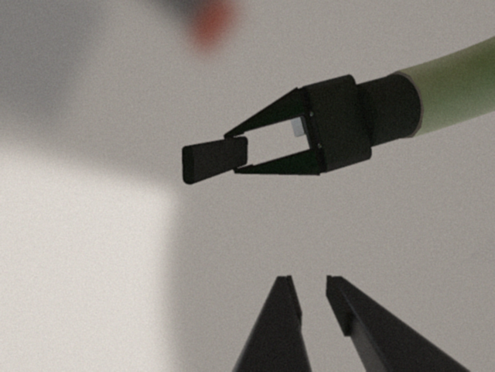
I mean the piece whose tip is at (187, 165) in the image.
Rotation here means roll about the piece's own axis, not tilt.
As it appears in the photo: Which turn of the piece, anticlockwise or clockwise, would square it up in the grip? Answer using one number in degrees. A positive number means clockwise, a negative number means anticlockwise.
-19.4
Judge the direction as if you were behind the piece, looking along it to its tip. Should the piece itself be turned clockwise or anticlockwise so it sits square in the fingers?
Clockwise
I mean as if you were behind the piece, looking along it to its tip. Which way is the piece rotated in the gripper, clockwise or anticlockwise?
Anticlockwise
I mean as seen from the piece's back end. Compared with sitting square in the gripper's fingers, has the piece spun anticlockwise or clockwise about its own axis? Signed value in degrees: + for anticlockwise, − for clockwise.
19.4
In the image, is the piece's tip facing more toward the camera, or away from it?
Toward
